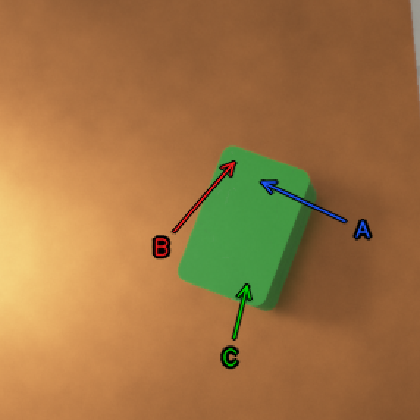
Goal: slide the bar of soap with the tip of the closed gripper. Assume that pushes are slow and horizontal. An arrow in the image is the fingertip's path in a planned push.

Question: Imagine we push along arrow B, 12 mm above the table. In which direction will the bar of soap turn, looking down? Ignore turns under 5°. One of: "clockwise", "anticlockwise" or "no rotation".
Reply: clockwise
